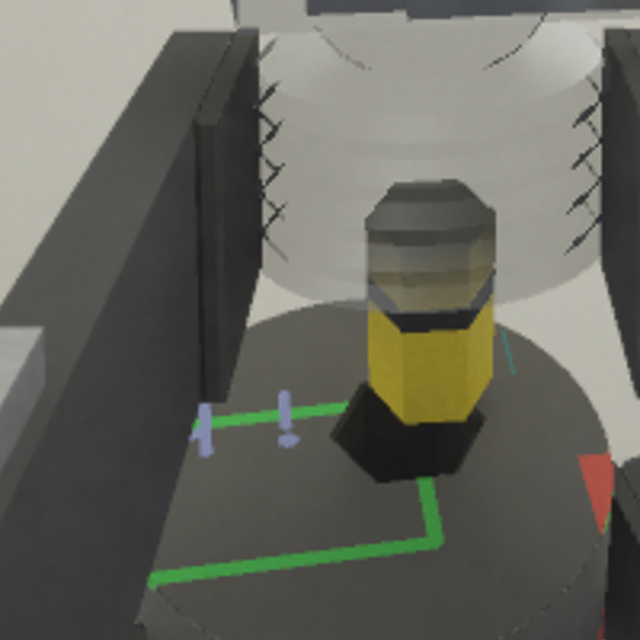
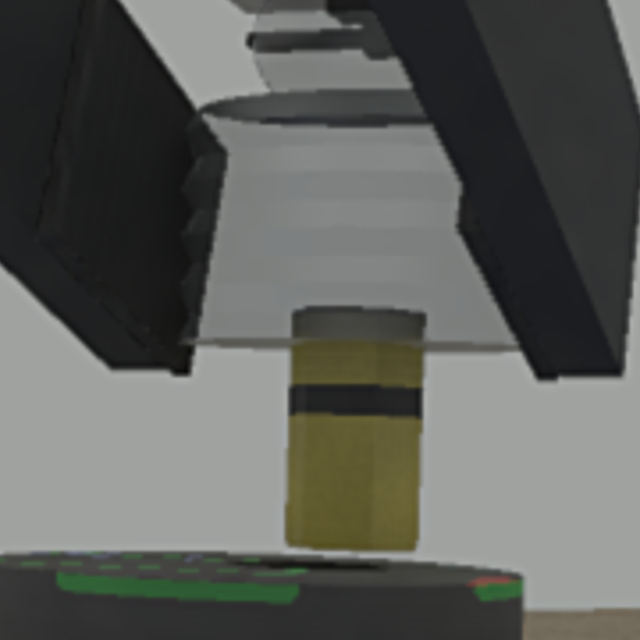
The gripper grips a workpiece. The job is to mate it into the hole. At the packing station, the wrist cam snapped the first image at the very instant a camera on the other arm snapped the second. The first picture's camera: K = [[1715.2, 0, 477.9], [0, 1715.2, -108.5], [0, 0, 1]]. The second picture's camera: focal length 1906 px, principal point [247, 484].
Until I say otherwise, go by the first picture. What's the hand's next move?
Roll the workpiece 4° anticlockwise, as seen from its rear end. Shift the workpiece 2.3 mm to the left and 4.2 mm toward the viewer. Then guide it straight in.
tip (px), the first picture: [431, 384]
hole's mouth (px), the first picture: [408, 426]
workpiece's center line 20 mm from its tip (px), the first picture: [430, 222]
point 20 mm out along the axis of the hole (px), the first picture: [406, 264]
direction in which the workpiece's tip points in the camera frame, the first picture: [-0.01, 0.88, 0.47]
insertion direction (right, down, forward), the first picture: [-0.01, 0.88, 0.47]
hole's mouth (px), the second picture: [310, 565]
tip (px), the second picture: [350, 549]
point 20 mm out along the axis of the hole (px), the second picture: [317, 332]
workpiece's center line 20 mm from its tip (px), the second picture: [357, 320]
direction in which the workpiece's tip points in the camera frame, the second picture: [-0.03, 1.00, 0.01]
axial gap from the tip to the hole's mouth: 1.4 mm
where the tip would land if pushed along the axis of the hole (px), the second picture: [349, 564]
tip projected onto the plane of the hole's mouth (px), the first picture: [431, 394]

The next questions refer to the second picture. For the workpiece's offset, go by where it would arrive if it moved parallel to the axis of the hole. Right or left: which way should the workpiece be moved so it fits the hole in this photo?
left

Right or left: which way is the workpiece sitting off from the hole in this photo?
right
